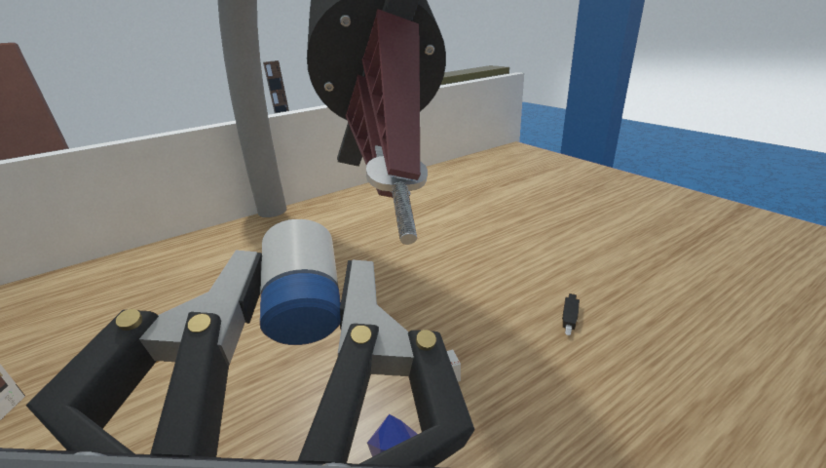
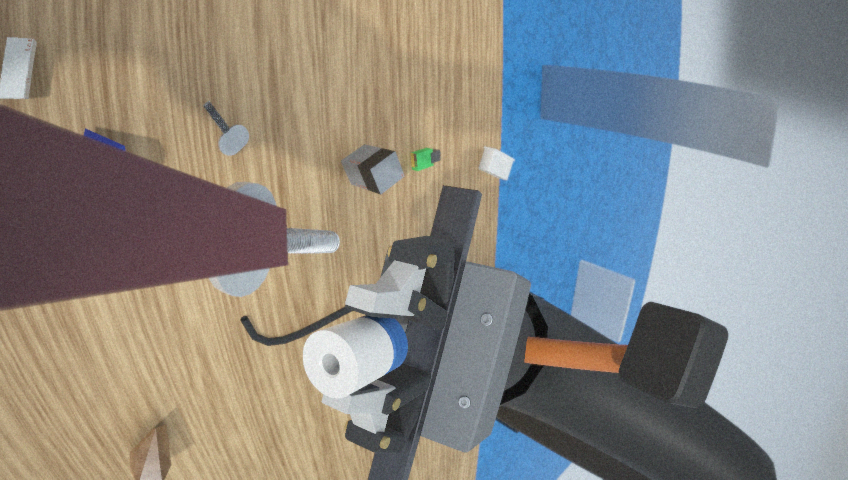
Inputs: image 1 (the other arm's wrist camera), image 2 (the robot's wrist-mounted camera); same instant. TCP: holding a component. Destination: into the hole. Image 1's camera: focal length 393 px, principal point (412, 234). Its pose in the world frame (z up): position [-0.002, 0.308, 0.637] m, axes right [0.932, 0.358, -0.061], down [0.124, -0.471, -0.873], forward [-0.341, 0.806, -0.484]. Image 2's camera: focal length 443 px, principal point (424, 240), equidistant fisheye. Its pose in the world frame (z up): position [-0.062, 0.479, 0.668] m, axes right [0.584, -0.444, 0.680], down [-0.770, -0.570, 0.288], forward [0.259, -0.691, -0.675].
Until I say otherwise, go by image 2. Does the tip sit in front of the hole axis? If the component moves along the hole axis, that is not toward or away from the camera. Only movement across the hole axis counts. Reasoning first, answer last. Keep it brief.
Image 2: tip at (330, 241), hole at (329, 364)
Image 1: tip at (408, 239), hole at (298, 243)
Let g be the gap along the axis, d the offset away from image 2's camera, and s the offset downward in image 2
s ≈ -32.1 mm
In image 2 it looks -13.2 mm out along the axis: 0.69 g + 0.71 d + 0.13 s = -13.2
In image 1 it looks -0.6 mm out along the axis: 0.72 g - 0.63 d + 0.28 s = -0.6
Solving: g = 0.3 mm, d = -13.0 mm
Answer: yes
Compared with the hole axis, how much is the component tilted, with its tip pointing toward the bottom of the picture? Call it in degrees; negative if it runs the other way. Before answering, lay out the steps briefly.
Tip at (330, 241)
10 mm back along its center line: (308, 241)
If it were straight, that would be at (305, 244)
The difference has a component of 1.8 px toward the top of the picture
At about 4.03 px/mm, that's 1.8 / 4.03 = 0.4 mm
Its rear end leans asin(0.4 / 10) = 2° that way, so its tip points toward the bottom of the picture
Answer: +2
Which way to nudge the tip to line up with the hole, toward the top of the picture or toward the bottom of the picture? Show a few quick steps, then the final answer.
Tip at (330, 241), hole at (329, 364)
Gap along the axis ≈ 0.4 mm
Pushed straight in, it lands at (331, 241)
Its miss has a component of 118.8 px toward the top of the picture
Scale that way ≈ 3.7 px/mm
Offset = 118.8 / 3.7 = 32.1 mm
Answer: down
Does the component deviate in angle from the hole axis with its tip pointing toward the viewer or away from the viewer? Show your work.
Tip at (330, 241)
10 mm back along its center line: (308, 241)
If it were straight, that would be at (305, 244)
The difference has a component of 3.1 px toward the viewer
At about 3.04 px/mm, that's 3.1 / 3.04 = 1.0 mm
Its rear end leans asin(1.0 / 10) = 6° that way, so its tip points away from the viewer
Answer: away
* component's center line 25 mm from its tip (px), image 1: (399, 187)
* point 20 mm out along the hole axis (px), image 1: (295, 200)
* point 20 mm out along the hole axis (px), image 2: (278, 386)
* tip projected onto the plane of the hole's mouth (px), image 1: (409, 240)
